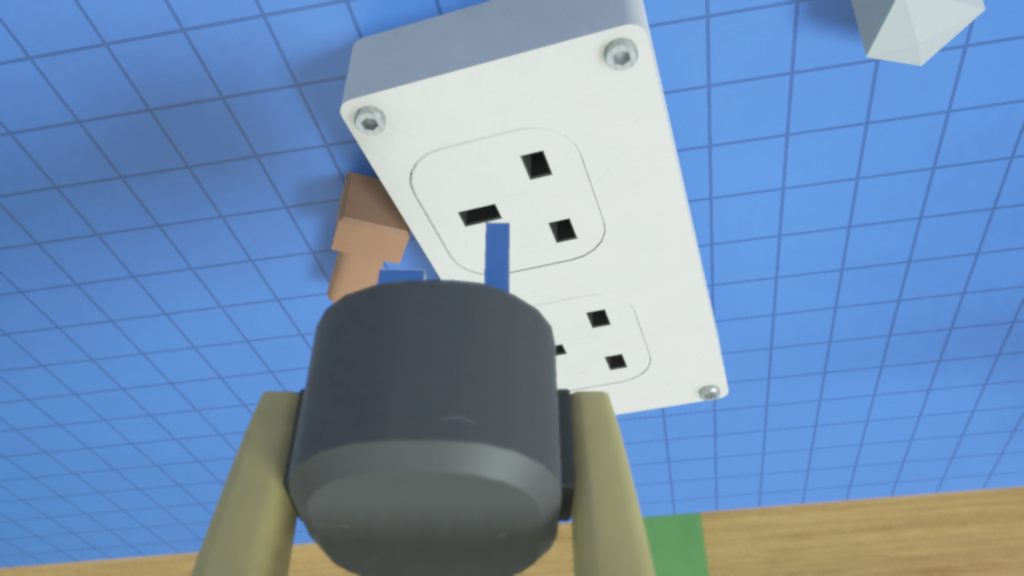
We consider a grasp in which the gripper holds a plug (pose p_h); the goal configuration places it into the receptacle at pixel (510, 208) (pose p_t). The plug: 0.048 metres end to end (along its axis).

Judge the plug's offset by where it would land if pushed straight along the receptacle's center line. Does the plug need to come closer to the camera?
No.
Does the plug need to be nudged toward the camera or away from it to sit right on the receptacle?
Away from it
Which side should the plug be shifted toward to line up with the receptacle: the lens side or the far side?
the far side
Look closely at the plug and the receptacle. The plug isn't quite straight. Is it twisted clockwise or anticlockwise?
clockwise
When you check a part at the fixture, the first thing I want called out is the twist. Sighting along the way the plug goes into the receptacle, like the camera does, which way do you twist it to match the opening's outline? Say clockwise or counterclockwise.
counterclockwise
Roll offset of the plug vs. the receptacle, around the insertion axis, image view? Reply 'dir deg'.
cw 18
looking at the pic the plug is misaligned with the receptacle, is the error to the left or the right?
to the left
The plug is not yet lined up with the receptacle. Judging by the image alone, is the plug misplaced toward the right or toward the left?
Toward the left
